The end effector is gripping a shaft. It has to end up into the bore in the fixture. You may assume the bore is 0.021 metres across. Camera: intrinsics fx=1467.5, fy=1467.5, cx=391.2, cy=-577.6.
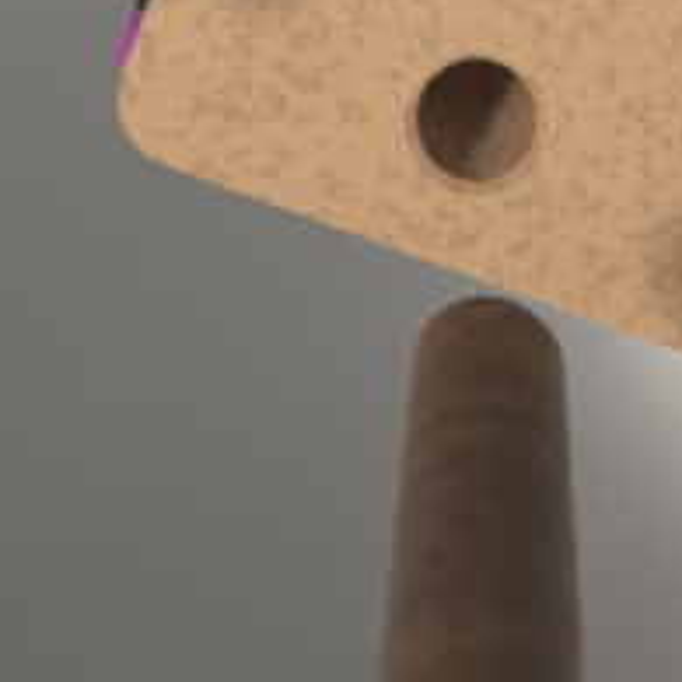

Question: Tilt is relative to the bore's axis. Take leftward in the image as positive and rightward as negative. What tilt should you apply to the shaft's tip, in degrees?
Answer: 5°

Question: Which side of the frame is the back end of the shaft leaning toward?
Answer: Left

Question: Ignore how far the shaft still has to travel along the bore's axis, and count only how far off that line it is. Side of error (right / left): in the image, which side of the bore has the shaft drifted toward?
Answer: Left

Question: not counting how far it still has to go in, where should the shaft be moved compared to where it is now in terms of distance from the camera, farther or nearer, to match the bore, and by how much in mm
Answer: nearer, 6.5 mm

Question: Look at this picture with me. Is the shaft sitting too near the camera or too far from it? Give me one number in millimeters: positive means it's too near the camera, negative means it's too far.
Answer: -6.5 mm
